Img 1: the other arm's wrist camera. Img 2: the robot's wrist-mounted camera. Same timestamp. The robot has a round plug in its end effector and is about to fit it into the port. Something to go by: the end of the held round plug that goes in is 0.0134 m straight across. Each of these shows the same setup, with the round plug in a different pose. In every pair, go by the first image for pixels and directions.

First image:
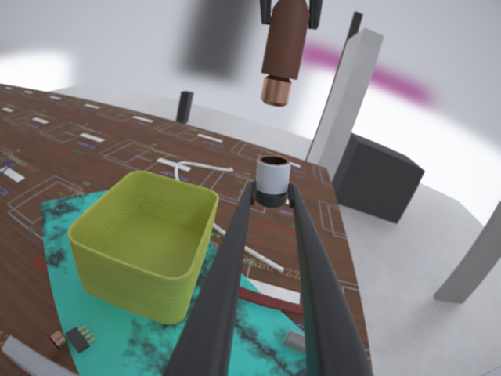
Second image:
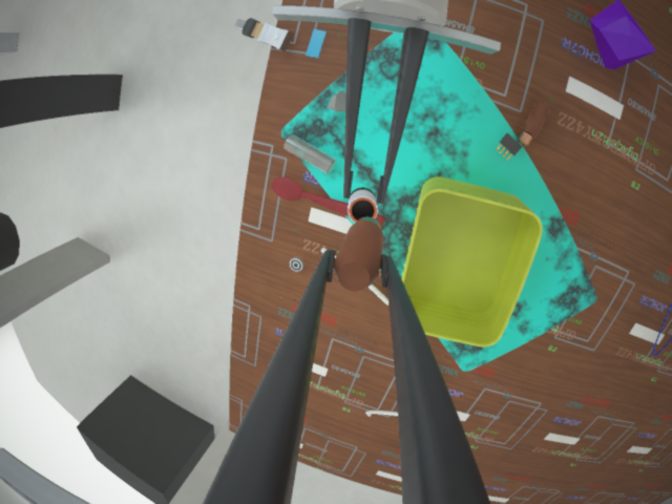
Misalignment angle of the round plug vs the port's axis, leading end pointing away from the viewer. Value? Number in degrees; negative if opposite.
1.3
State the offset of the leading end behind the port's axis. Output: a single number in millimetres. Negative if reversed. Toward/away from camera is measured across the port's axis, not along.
-0.4
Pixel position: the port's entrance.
(274, 160)

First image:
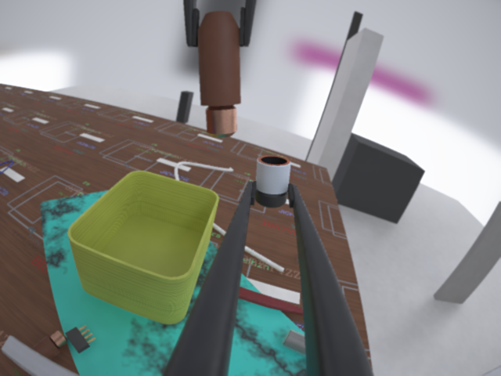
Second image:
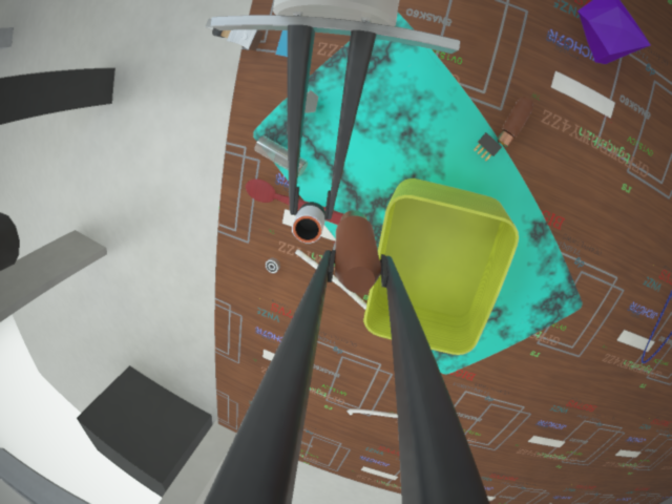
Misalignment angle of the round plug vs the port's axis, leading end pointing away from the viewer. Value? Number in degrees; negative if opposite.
-0.3
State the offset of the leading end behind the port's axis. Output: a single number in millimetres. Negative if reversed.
-13.2
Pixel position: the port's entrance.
(274, 160)

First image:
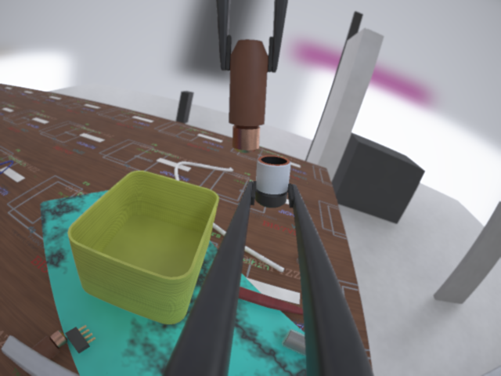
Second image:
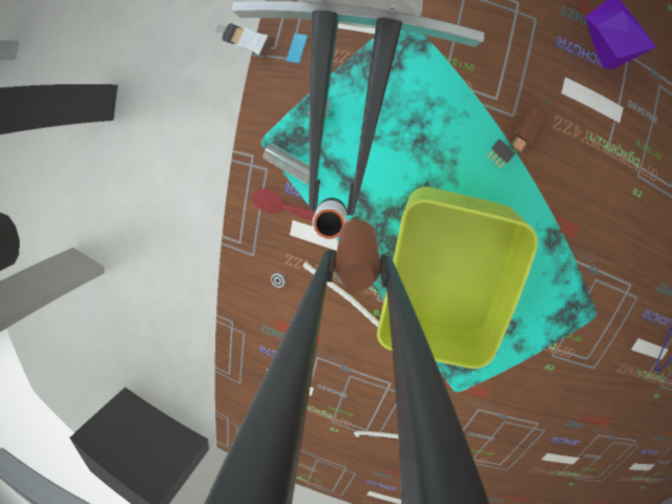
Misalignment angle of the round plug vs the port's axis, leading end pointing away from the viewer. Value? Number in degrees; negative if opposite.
0.0
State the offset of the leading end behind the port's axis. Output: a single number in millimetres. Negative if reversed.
-1.5
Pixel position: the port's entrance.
(274, 160)

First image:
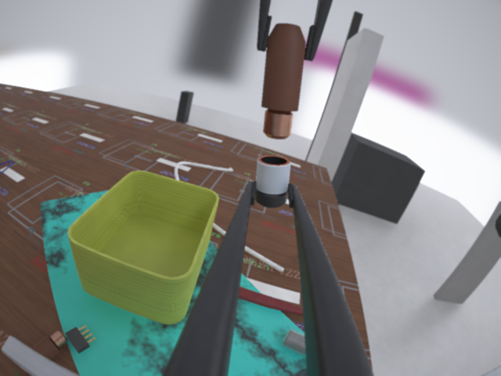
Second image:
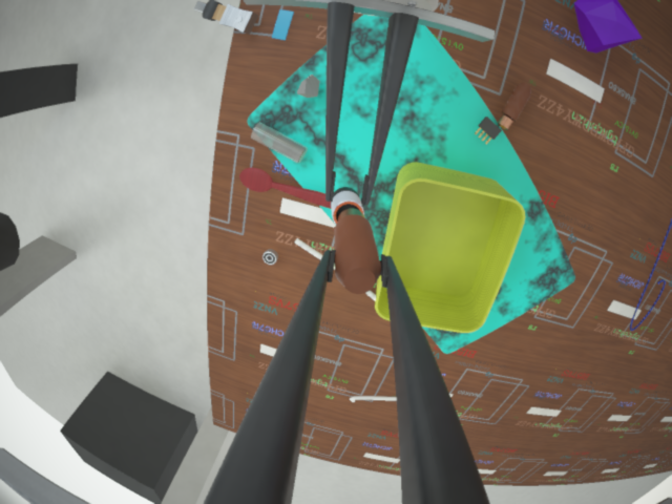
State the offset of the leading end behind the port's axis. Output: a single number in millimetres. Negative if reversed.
-3.6
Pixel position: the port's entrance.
(274, 160)

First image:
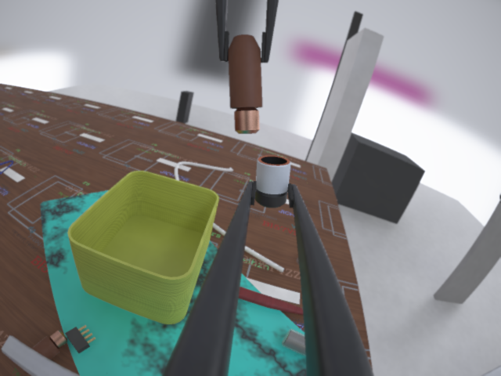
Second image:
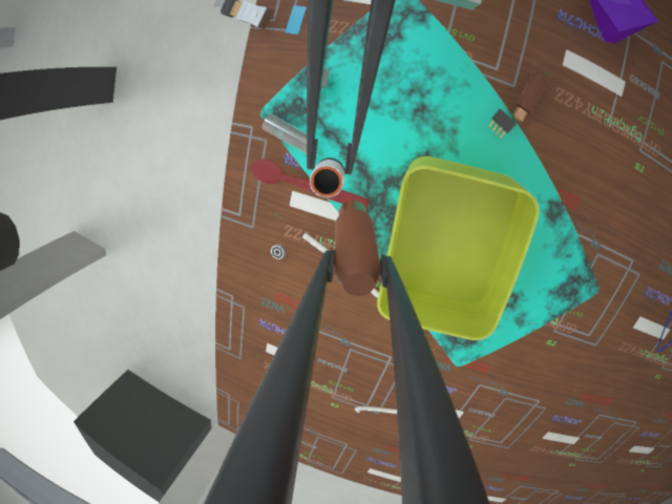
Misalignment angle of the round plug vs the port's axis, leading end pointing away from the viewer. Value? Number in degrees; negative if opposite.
-9.8
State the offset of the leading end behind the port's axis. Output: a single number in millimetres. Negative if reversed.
10.0
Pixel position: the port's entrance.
(274, 160)
